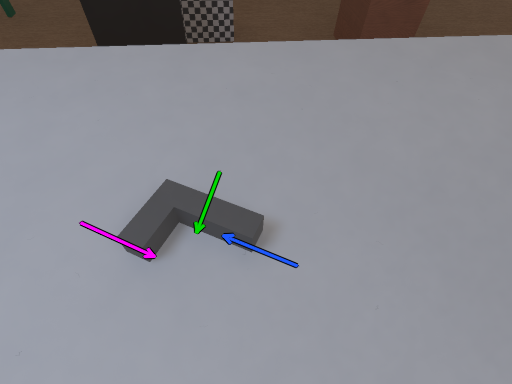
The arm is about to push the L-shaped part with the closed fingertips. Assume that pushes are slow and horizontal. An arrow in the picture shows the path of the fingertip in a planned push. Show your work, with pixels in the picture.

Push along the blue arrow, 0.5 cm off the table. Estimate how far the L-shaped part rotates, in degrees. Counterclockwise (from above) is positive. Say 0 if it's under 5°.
Center of mass: (190, 218)
Path: (296, 265) to (224, 235)
The line of the push goes through the center of mass.
That leaves almost no lever to turn it.
Answer: 0
